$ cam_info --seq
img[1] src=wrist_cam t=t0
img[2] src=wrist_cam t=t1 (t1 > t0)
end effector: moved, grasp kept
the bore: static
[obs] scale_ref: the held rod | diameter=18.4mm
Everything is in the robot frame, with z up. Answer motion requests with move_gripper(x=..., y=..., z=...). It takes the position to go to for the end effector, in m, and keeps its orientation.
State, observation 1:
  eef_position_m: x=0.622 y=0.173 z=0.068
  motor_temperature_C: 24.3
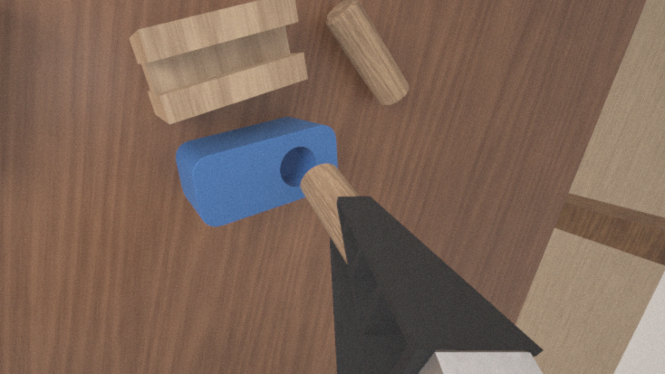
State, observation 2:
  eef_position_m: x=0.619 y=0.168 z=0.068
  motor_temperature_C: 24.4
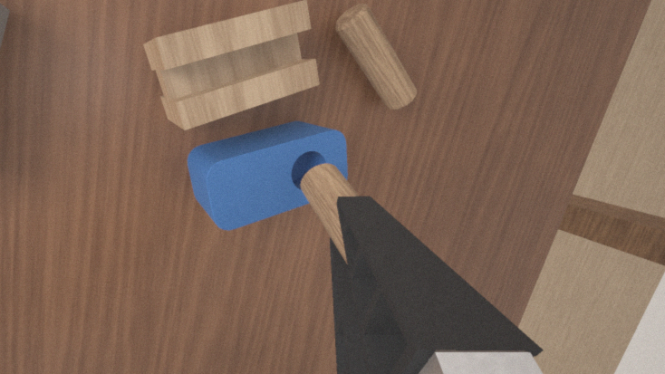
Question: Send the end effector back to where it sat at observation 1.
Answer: move_gripper(x=0.622, y=0.173, z=0.068)

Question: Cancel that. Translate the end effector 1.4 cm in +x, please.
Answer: move_gripper(x=0.633, y=0.168, z=0.068)
